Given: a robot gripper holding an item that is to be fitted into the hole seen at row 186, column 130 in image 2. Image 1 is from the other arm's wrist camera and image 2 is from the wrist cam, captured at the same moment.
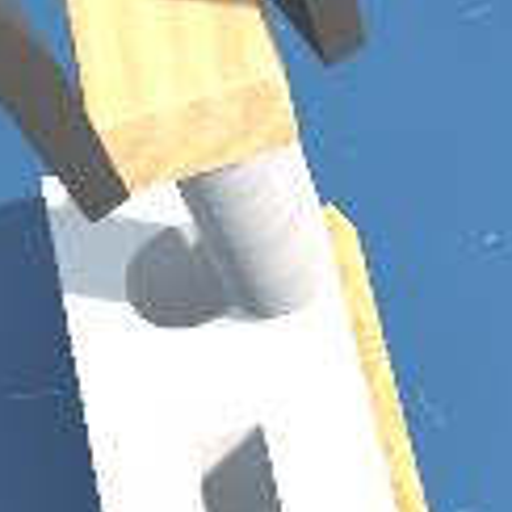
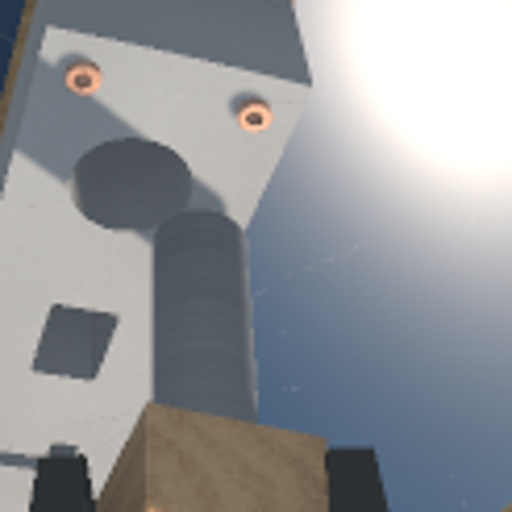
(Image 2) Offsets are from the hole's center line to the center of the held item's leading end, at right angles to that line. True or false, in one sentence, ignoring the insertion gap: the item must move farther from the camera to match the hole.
False, it must not move farther from the camera.
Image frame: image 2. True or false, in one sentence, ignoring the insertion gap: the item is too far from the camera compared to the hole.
True, it is too far from the camera.
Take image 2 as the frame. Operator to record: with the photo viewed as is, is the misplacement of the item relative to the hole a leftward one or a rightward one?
Rightward
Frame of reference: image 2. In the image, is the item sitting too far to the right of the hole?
Yes
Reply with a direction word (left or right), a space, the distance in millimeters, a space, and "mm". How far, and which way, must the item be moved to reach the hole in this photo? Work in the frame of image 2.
left 8.3 mm
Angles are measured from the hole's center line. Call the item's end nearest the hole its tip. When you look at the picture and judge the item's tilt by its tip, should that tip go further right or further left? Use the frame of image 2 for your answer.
The tip should go further left.
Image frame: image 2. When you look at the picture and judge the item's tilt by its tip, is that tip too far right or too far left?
The tip is too far right.
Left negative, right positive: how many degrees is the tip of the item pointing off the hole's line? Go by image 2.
2°
